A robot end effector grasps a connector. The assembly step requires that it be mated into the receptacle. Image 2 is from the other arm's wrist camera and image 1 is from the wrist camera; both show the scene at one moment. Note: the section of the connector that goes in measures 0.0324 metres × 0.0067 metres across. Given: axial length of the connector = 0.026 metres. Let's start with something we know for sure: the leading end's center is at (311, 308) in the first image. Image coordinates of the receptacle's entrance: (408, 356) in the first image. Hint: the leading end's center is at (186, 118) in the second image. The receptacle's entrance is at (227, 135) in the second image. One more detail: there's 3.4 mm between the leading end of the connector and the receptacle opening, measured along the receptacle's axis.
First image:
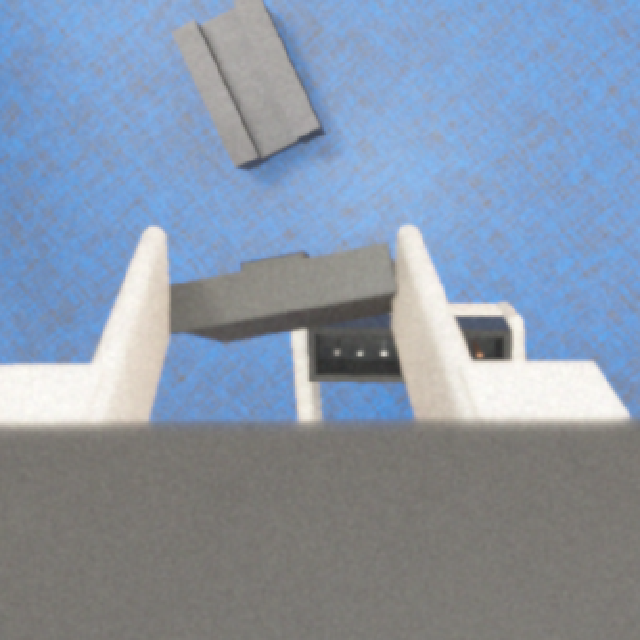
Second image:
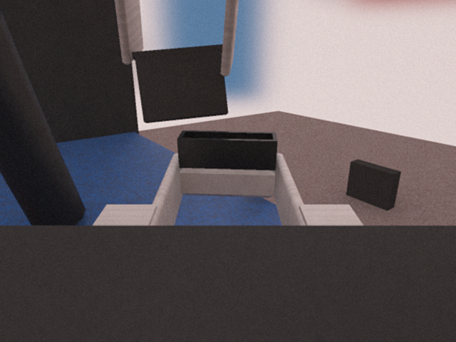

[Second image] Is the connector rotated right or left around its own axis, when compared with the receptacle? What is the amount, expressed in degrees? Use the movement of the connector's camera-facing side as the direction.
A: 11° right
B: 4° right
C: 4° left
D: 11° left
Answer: A
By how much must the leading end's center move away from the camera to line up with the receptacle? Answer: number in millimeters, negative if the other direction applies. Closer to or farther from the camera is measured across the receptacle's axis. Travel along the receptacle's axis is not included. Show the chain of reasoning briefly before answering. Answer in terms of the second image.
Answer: The second image: leading end at (186, 118), receptacle at (227, 135)
The first image: leading end at (311, 308), receptacle at (408, 356)
Let g be the gap along the axis, d the offset away from the second image's camera, and s the offset to the right in the second image
s ≈ -15.3 mm
In the second image it looks 6.6 mm out along the axis: 0.95 g + 0.32 d + 0.02 s = 6.6
In the first image it looks -10.2 mm out along the axis: 0.26 g - 0.97 d + 0.01 s = -10.2
Solving: g = 3.5 mm, d = 11.3 mm
Final answer: -11.3
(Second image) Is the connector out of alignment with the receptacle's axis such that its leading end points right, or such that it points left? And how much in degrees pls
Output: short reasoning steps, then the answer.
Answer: Leading end at (186, 118)
20 mm back along its center line: (180, 66)
If it were straight, that would be at (183, 65)
The difference has a component of 4.6 px left
At about 2.68 px/mm, that's 4.6 / 2.68 = 1.7 mm
Its rear end leans asin(1.7 / 20) = 5° that way, so its leading end points right
Final answer: right, 5°
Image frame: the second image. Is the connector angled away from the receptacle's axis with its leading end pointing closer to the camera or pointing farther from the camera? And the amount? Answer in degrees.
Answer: closer, 19°
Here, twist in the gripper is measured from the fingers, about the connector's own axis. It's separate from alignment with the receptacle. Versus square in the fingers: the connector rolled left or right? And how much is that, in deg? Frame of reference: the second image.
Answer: right, 8°
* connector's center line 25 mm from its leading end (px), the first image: (277, 289)
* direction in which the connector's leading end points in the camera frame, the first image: [0.23, 0.16, 0.96]
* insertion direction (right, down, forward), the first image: [0.10, -0.16, 0.98]
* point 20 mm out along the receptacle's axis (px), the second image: (227, 79)
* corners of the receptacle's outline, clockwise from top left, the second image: (185, 131), (272, 133), (273, 139), (181, 137)
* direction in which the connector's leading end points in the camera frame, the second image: [0.11, 0.99, 0.12]
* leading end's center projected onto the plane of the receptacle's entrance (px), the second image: (187, 127)
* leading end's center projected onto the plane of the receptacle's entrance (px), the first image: (313, 304)
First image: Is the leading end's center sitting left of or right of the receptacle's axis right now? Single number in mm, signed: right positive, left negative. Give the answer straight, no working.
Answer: -16.9
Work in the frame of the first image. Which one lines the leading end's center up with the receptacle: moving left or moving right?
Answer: right
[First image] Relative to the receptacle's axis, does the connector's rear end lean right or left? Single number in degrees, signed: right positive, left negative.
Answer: -8
